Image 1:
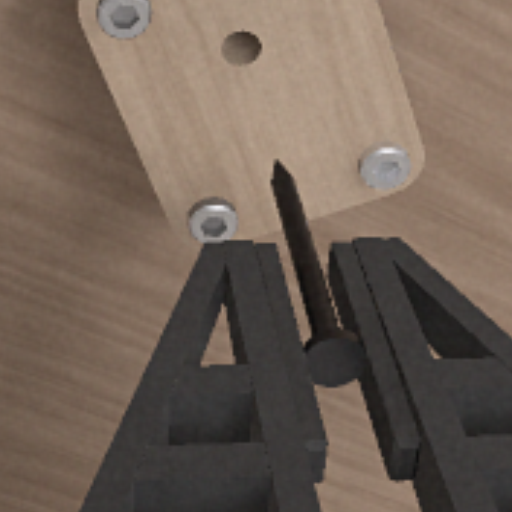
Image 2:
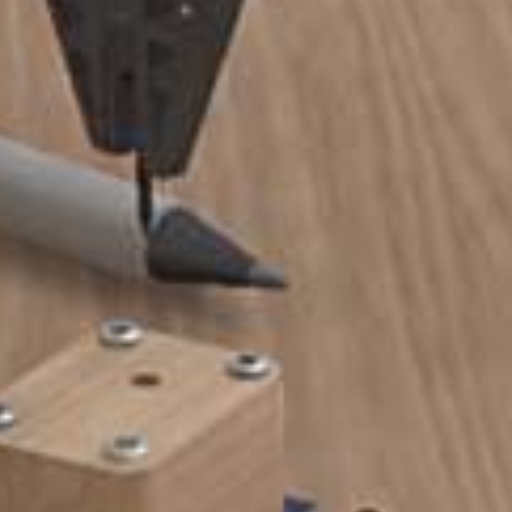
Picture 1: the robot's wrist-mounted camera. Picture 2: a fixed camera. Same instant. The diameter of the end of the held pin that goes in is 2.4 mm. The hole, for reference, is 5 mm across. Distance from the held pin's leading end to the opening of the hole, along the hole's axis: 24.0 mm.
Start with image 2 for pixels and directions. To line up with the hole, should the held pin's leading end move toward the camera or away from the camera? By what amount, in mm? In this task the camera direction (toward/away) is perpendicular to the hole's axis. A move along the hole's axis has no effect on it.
toward, 0.6 mm
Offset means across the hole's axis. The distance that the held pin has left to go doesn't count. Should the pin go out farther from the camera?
No
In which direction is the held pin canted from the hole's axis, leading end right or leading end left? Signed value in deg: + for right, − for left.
0
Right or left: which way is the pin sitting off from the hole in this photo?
right
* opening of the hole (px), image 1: (241, 48)
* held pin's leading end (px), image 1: (276, 160)
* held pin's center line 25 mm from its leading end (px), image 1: (329, 343)
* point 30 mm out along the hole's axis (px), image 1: (286, 205)
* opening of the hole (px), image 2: (144, 381)
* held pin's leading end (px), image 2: (146, 238)
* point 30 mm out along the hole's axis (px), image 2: (139, 204)
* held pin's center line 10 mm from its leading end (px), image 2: (144, 179)
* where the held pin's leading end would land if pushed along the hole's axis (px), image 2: (149, 379)
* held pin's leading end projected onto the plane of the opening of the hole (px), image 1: (241, 41)
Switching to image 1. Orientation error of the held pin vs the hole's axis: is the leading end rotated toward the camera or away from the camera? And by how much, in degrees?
0°
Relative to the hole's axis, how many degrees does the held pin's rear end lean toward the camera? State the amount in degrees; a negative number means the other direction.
0
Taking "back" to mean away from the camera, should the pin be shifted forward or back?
back
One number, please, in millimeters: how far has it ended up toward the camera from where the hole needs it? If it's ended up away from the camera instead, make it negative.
+1.0 mm
